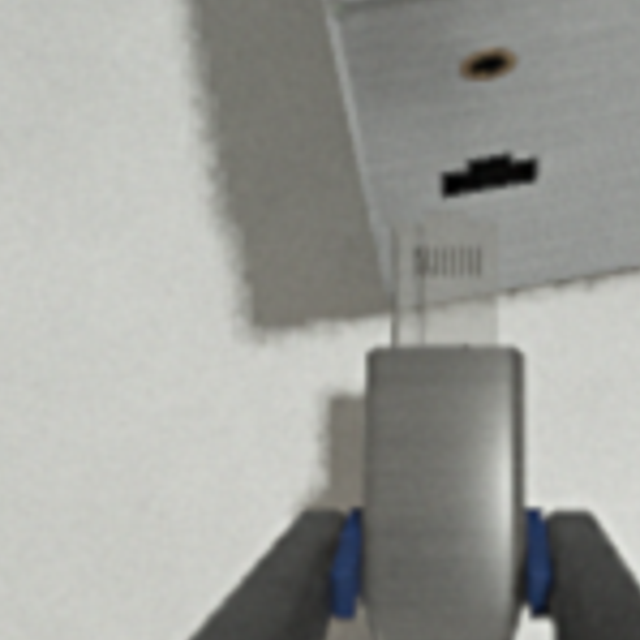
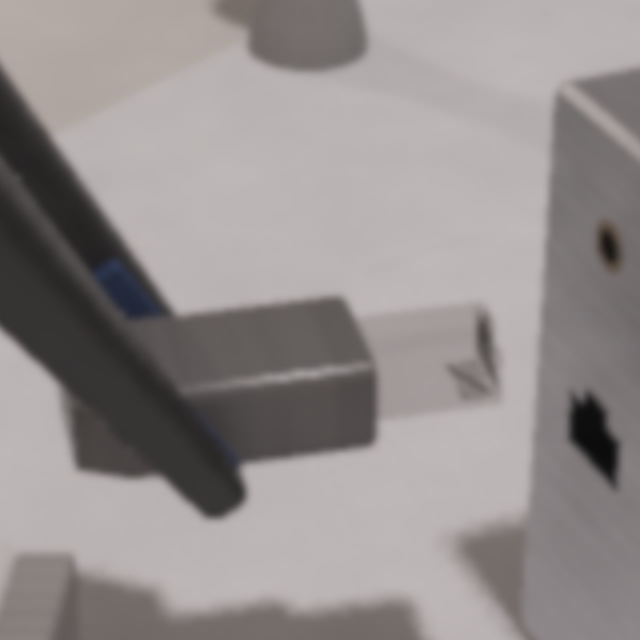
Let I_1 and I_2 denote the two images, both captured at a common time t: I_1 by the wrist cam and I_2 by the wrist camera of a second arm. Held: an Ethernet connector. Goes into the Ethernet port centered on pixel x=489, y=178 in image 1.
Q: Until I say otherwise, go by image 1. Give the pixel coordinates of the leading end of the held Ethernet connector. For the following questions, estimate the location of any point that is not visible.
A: (447, 232)
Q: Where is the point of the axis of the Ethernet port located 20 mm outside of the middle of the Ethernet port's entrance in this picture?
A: (520, 332)
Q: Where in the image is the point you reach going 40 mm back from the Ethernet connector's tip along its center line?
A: (444, 584)
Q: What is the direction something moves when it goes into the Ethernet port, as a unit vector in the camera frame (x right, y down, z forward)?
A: [-0.18, -0.97, 0.18]
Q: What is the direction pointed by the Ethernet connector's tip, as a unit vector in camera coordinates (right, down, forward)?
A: [0.00, -0.98, 0.17]
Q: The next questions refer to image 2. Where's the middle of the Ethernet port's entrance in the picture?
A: (593, 440)
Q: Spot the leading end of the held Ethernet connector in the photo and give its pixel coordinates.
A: (488, 353)
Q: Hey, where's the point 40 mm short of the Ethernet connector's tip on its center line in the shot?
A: (140, 398)
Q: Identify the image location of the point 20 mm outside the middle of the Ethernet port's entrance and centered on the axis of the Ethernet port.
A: (437, 479)
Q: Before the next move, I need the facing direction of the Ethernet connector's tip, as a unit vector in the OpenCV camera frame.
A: [0.97, -0.13, 0.19]
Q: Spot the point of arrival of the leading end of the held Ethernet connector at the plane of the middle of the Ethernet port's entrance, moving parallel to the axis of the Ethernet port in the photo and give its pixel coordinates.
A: (571, 333)
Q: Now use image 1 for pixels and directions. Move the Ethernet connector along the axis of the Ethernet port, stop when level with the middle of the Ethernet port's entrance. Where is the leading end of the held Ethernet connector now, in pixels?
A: (430, 145)
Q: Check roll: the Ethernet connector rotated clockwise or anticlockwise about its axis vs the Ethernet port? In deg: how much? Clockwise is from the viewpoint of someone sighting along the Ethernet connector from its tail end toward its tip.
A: 0.0°
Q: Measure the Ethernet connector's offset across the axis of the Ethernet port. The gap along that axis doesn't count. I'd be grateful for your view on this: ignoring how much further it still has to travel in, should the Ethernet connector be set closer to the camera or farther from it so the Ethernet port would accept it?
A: farther
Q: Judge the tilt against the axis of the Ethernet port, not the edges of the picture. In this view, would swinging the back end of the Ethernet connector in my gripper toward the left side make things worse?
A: Yes
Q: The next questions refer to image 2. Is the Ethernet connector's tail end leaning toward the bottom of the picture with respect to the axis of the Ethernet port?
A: No
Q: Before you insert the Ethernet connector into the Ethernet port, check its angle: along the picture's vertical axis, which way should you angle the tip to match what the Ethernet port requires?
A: Up
